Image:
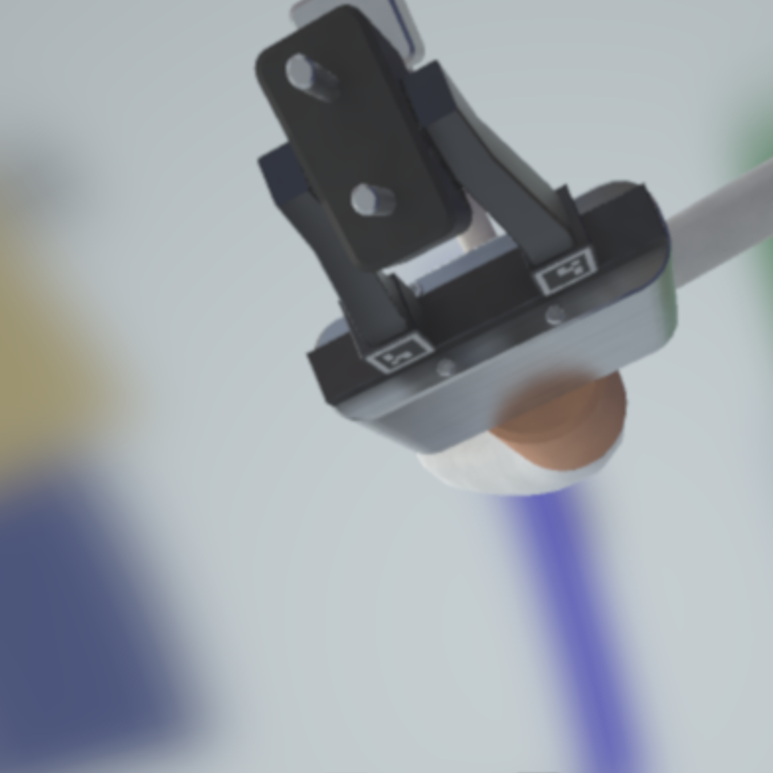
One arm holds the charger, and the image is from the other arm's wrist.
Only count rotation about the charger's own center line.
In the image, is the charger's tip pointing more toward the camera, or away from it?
toward
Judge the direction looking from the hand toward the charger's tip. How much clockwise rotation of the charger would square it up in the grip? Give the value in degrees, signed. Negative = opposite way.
0
